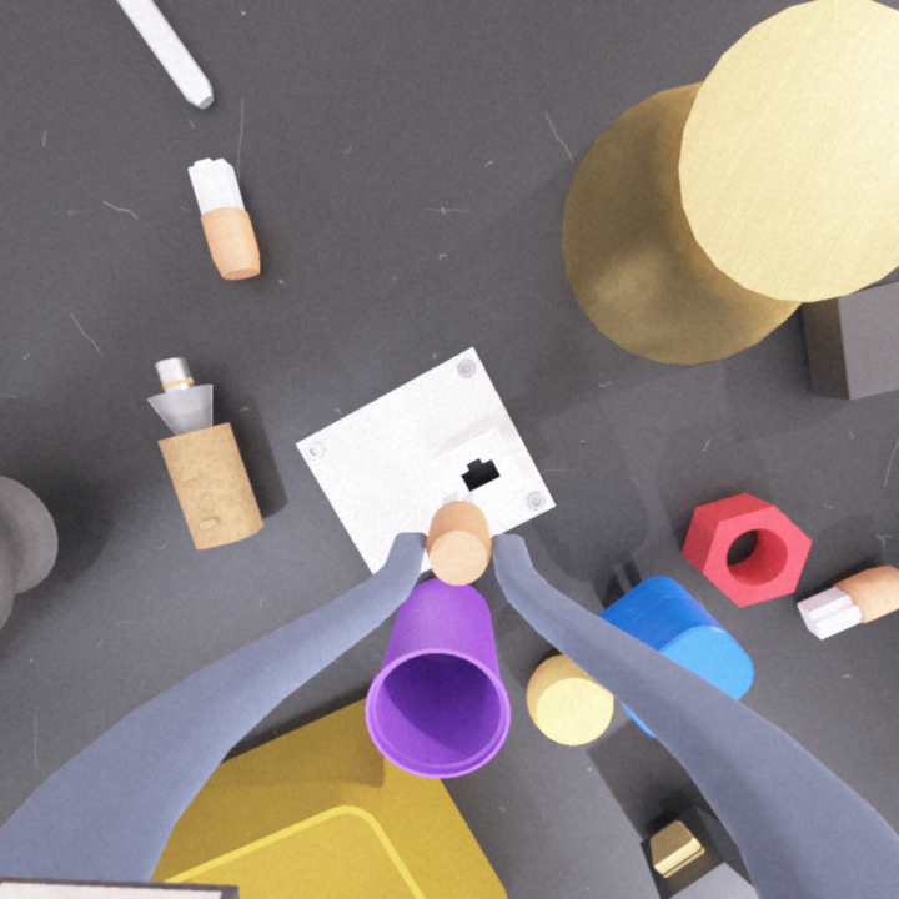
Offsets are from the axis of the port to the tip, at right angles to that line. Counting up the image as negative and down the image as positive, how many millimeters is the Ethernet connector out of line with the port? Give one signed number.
+3.8 mm
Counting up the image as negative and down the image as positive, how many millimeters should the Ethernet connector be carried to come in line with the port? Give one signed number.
-3.8 mm
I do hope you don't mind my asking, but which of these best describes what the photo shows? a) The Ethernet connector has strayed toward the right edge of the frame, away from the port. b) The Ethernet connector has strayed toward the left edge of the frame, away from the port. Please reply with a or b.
b
